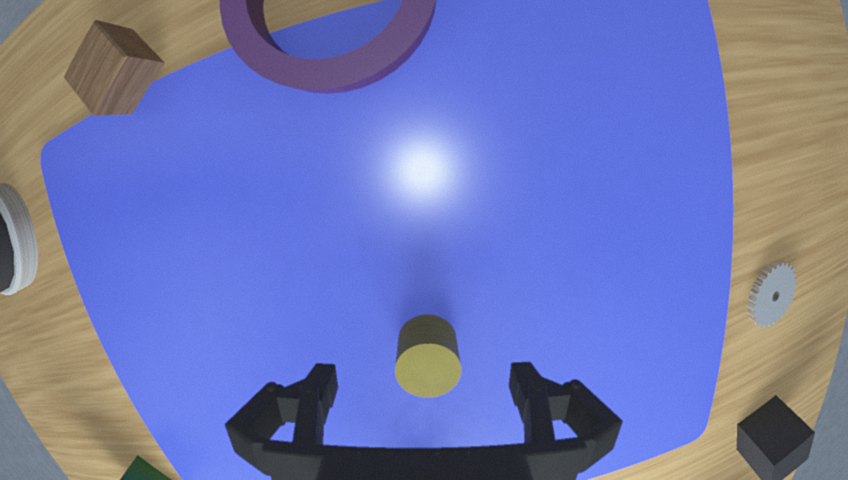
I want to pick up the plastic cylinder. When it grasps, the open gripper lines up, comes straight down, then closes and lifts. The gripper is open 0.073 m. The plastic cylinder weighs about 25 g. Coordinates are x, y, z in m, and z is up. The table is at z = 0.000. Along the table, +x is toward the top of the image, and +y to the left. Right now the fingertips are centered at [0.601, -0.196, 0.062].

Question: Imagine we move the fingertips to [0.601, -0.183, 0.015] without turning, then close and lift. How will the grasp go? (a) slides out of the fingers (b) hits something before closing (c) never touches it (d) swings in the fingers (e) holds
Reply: a
